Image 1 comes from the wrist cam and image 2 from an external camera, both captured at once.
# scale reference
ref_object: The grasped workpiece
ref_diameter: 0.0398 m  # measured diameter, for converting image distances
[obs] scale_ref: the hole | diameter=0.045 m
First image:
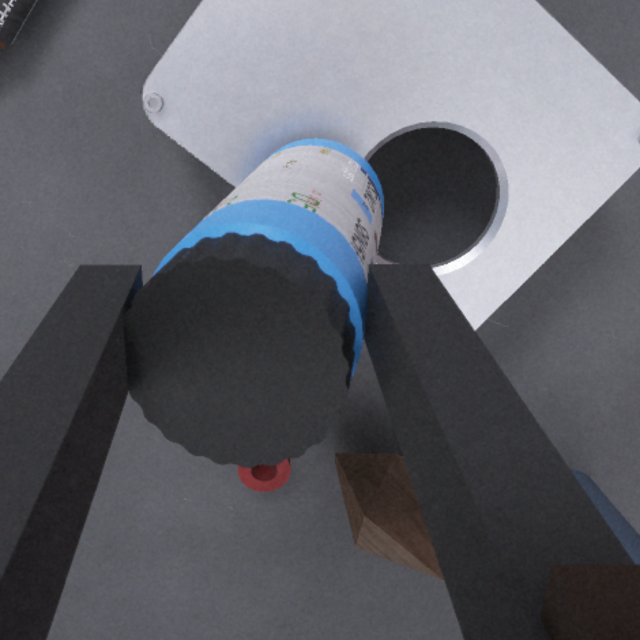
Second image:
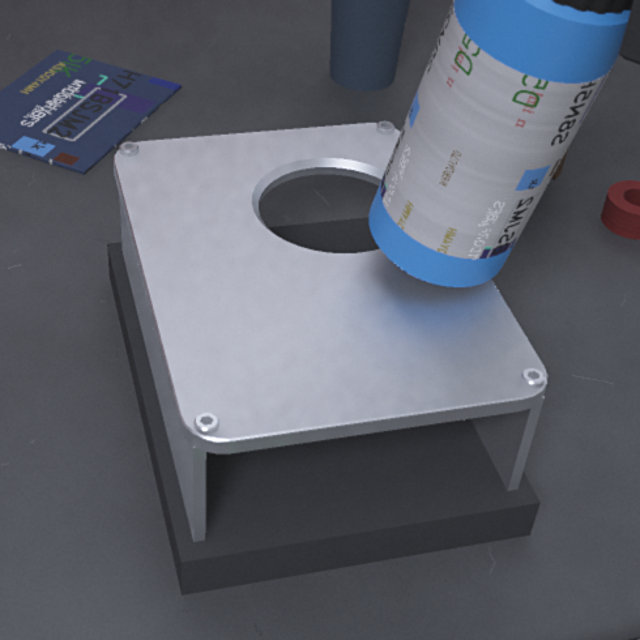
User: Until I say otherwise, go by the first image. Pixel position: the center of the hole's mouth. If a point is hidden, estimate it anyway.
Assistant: (427, 202)
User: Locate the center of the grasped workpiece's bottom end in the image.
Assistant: (316, 204)
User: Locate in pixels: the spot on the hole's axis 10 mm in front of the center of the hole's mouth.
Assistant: (436, 211)
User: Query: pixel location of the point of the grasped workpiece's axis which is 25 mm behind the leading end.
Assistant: (303, 229)
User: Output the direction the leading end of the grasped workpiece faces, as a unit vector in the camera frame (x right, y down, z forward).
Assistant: [0.22, -0.34, 0.91]
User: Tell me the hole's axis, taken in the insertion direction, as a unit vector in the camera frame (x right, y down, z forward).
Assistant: [-0.01, -0.35, 0.94]
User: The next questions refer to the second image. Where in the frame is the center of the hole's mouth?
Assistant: (335, 203)
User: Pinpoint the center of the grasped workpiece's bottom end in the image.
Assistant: (435, 238)
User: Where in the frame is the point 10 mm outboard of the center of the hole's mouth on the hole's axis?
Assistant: (338, 174)
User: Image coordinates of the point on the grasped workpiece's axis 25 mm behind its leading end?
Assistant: (467, 171)
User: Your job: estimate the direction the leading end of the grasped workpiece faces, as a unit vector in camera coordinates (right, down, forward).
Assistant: [-0.25, 0.60, 0.76]
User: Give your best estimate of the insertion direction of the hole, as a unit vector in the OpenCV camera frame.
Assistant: [-0.06, 0.72, 0.69]
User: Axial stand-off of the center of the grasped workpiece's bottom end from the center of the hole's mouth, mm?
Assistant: 4.2 mm
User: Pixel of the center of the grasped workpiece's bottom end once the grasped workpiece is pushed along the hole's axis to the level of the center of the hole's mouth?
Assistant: (433, 251)
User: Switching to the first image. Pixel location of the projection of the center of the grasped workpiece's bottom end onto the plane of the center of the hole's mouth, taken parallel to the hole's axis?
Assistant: (315, 200)
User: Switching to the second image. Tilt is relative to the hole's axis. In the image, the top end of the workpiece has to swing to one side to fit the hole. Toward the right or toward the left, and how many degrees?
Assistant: Toward the left, 12°
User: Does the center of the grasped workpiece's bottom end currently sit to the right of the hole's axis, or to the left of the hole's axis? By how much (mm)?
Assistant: Right, 29.6 mm
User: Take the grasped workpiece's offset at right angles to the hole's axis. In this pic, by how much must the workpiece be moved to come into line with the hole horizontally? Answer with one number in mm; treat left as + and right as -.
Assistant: +29.6 mm
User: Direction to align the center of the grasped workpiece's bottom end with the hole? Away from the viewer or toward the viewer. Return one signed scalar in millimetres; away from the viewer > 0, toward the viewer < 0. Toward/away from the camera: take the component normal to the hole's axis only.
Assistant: 17.4
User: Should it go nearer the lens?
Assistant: No
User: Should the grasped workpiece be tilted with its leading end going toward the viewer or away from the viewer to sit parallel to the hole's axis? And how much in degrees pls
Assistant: Toward, 6°
